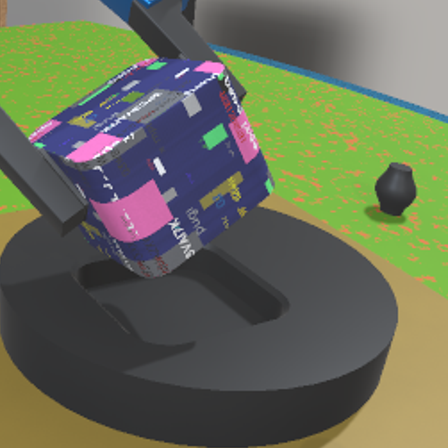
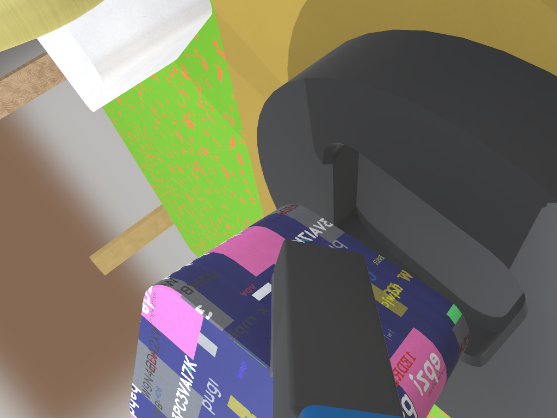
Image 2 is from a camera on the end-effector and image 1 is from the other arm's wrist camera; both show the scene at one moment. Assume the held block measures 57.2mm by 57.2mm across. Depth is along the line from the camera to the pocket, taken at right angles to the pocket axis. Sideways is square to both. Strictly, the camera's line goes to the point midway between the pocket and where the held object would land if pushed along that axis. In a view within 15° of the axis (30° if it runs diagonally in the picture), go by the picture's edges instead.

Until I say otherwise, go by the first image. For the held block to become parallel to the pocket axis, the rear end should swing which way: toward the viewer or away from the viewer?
away
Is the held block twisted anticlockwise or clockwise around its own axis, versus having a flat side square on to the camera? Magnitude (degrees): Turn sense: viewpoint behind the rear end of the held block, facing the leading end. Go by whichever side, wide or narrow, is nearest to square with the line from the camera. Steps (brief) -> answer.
Across its leading end, its midline runs from (113, 260) to (236, 167)
Square to the camera, that would run from (105, 248) to (249, 175)
So it's rolled about 21° anticlockwise
=> anticlockwise, 21 deg
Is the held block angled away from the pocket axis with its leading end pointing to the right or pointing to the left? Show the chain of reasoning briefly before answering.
Leading end at (177, 212)
30 mm back along its center line: (140, 141)
If it were straight, that would be at (185, 130)
The difference has a component of 43.9 px to the left
At about 3.01 px/mm, that's 43.9 / 3.01 = 14.6 mm
Its rear end leans asin(14.6 / 30) = 29° that way, so its leading end points to the right
=> right
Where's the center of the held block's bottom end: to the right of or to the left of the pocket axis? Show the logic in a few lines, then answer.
Leading end at (177, 212), pocket at (179, 285)
Gap along the axis ≈ 29.2 mm
Pushed straight in, it lands at (169, 284)
Its miss has a component of 10.0 px to the left
Scale that way ≈ 2.7 px/mm
Offset = 10.0 / 2.7 = 3.7 mm
=> left
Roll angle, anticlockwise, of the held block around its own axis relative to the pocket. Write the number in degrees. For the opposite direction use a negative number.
0
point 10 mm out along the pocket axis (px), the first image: (182, 261)
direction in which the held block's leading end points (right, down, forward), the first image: [0.45, 0.69, 0.57]
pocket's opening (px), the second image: (404, 261)
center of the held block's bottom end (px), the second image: (337, 327)
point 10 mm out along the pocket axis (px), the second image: (380, 283)
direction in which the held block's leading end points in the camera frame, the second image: [0.59, -0.36, 0.72]
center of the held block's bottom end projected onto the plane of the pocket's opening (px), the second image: (410, 260)
